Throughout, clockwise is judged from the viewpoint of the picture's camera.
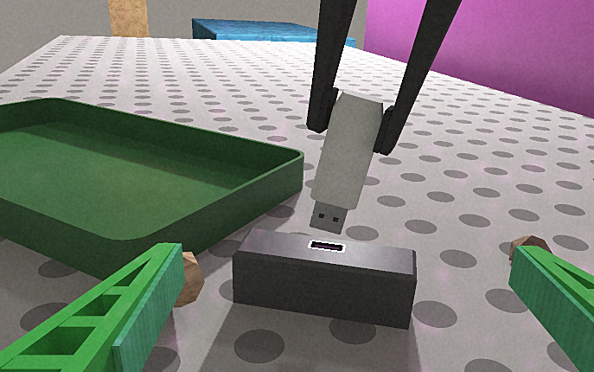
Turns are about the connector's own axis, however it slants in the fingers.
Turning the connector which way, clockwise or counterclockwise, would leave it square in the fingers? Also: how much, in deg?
Clockwise, 13°
